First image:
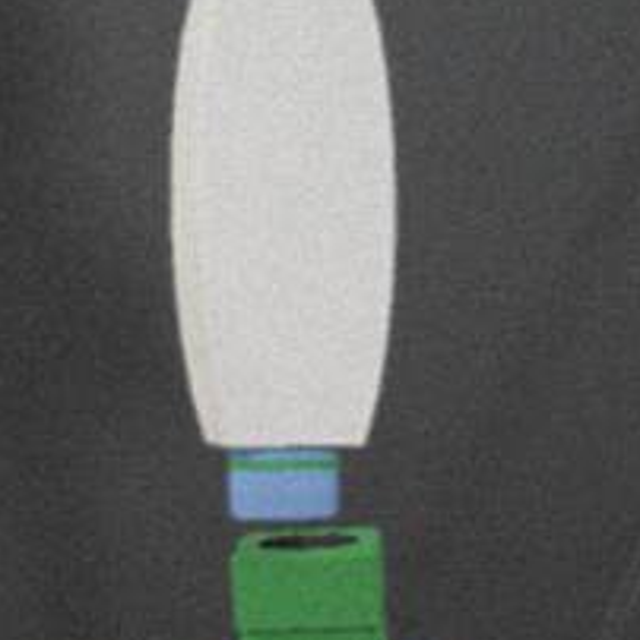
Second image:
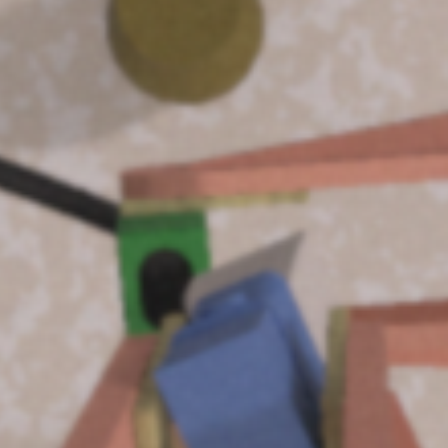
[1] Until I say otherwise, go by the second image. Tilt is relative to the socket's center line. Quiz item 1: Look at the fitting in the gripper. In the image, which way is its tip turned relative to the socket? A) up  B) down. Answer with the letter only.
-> B

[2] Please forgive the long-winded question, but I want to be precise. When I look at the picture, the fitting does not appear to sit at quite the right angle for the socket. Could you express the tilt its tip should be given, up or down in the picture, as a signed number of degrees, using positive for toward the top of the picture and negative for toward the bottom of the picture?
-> +2°

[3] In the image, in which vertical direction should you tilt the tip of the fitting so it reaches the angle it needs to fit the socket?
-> Up

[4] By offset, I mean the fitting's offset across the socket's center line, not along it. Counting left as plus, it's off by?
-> -12.7 mm

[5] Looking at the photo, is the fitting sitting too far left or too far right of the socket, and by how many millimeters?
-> Too far right, 12.7 mm

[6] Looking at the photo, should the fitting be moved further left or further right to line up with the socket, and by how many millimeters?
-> Further left, 12.7 mm

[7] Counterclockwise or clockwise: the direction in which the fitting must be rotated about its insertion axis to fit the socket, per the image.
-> clockwise

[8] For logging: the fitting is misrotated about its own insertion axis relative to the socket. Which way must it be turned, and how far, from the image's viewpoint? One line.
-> clockwise 20 degrees

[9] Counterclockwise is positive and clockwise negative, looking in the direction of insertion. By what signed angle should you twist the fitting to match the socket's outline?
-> -20°

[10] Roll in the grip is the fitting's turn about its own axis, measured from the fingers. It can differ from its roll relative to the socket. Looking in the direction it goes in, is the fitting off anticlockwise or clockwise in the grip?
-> anticlockwise

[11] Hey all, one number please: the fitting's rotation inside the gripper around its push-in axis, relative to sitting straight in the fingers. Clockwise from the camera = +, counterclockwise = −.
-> -20°

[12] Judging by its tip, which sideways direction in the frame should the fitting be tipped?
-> Left
